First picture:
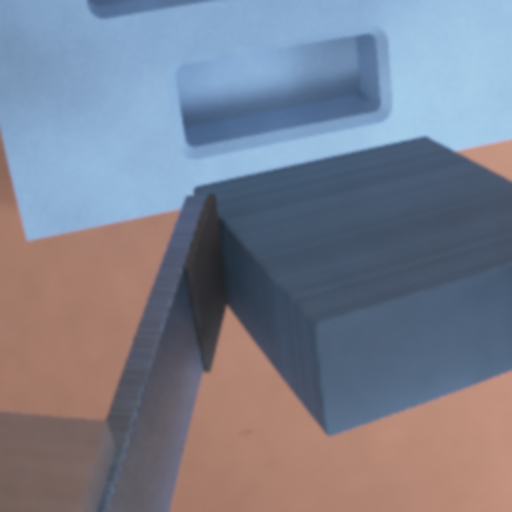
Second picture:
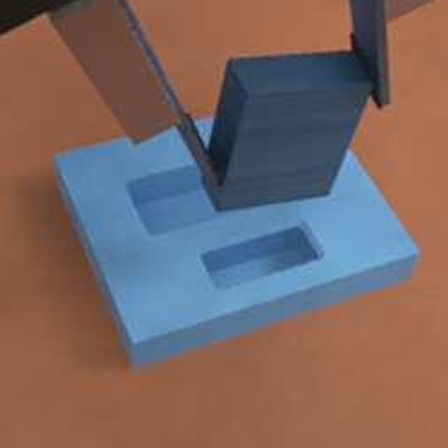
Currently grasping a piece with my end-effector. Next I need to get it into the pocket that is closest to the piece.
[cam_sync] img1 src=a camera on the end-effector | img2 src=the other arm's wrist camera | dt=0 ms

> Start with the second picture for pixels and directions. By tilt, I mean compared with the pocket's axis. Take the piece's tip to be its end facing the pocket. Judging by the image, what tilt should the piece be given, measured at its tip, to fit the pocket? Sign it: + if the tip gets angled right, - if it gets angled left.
6°

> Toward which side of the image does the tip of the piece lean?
Left

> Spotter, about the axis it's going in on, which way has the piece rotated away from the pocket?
Clockwise

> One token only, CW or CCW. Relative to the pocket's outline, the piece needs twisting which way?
CCW

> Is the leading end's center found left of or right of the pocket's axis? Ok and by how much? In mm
left, 2 mm

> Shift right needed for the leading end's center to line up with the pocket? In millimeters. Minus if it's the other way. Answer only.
2

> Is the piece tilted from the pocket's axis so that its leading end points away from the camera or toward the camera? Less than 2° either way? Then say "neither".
toward

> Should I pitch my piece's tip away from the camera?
Yes.

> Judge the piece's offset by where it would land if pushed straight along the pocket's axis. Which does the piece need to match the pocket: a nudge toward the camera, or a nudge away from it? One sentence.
It needs a nudge away from the camera.
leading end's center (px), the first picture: (319,204)
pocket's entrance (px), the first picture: (283,91)
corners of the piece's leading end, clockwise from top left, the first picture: (191,186), (428,134), (430,219), (204,278)
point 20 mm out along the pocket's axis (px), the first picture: (310,119)
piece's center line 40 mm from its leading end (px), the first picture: (450,310)
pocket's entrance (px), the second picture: (260,253)
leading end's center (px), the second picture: (265,187)
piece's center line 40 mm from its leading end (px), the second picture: (297,88)
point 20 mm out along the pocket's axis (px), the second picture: (266,218)
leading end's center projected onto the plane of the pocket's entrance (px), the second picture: (252,269)
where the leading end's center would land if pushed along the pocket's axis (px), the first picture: (258,124)

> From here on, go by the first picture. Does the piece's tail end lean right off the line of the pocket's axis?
yes
